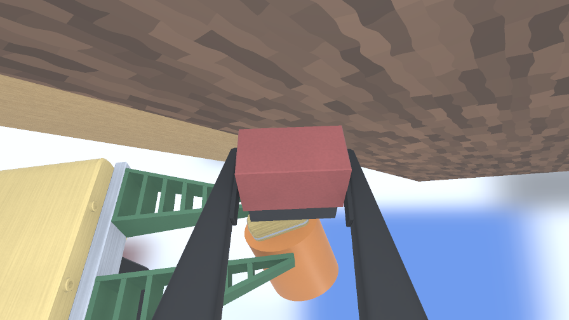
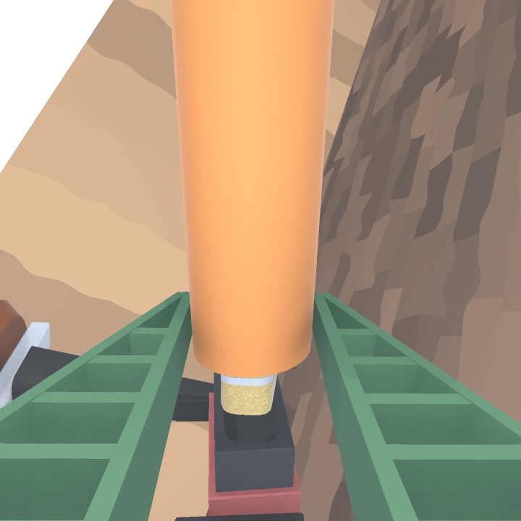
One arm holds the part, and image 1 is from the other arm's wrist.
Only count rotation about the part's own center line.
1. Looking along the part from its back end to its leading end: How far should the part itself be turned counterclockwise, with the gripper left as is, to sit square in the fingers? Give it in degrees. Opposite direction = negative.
+7

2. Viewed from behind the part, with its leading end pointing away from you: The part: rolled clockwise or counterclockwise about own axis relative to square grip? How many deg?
7 deg clockwise

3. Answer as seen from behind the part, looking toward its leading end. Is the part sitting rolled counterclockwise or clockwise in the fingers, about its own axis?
clockwise
